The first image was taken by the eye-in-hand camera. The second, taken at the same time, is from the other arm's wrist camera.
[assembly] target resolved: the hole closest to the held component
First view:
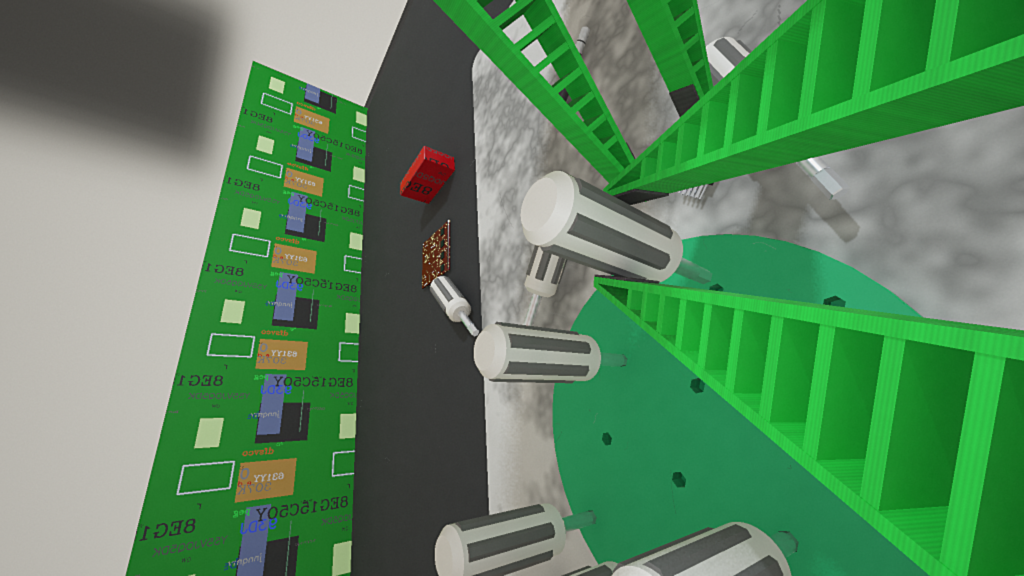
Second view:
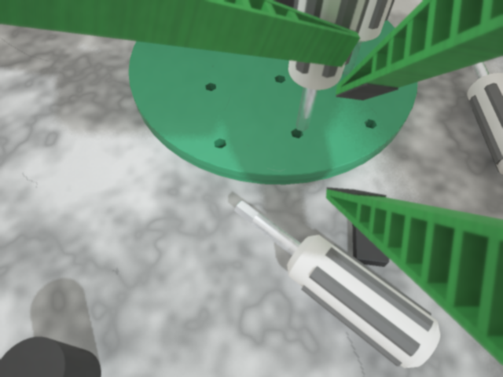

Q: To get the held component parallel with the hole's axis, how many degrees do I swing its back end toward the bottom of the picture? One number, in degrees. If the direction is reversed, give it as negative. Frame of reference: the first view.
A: 2.6

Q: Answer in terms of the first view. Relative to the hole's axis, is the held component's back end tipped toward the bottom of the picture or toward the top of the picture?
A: Up

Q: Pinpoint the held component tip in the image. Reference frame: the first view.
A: [705, 277]

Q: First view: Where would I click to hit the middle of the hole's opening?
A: [715, 291]

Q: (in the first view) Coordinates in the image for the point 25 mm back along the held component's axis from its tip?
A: [671, 262]

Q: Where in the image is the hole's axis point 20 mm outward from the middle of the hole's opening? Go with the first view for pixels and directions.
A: [690, 283]

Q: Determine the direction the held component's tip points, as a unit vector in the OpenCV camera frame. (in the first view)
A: [0.79, 0.20, 0.58]

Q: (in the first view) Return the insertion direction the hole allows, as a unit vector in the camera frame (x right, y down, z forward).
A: [0.80, 0.16, 0.57]

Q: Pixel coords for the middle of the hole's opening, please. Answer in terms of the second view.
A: [297, 133]

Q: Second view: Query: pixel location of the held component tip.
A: [301, 126]

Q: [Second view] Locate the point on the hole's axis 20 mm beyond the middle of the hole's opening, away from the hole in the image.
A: [302, 105]

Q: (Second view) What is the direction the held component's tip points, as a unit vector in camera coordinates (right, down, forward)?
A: [-0.02, 0.47, 0.88]

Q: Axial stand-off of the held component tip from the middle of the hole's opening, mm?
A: 10.1 mm

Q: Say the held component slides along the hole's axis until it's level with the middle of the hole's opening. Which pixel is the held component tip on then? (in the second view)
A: [299, 140]

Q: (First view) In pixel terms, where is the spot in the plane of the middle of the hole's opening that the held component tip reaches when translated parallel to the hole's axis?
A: [717, 281]
